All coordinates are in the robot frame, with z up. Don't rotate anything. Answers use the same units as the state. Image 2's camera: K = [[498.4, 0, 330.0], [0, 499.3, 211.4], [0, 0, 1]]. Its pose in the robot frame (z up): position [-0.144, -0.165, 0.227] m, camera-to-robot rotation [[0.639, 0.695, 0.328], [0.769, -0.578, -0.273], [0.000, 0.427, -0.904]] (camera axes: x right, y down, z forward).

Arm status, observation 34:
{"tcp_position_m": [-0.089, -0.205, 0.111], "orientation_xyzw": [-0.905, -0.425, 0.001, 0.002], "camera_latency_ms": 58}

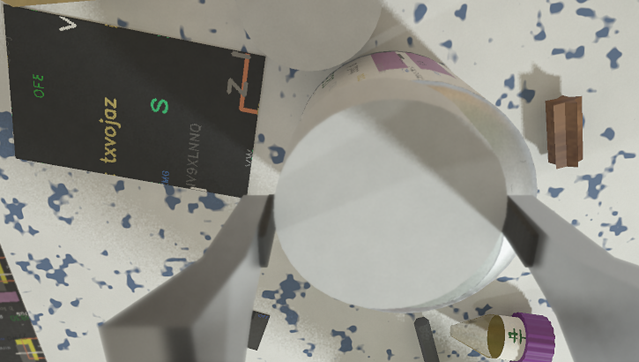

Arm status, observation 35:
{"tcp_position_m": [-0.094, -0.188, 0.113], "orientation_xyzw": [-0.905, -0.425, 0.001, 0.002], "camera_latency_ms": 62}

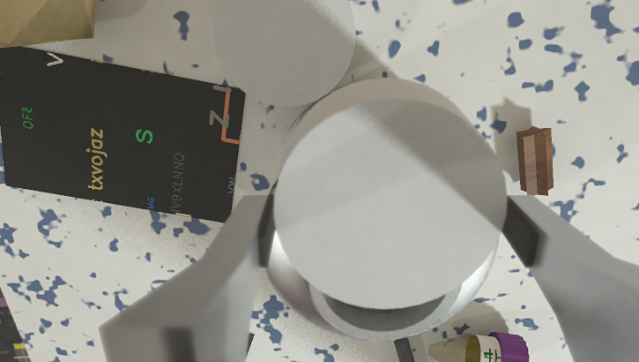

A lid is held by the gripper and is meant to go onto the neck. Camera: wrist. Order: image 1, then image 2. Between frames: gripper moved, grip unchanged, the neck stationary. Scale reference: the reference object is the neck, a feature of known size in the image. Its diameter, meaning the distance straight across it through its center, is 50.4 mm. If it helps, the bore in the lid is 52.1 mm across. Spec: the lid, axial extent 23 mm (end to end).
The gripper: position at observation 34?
[-0.089, -0.205, 0.111]
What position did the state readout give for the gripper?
[-0.094, -0.188, 0.113]
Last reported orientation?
[-0.905, -0.425, 0.001, 0.002]
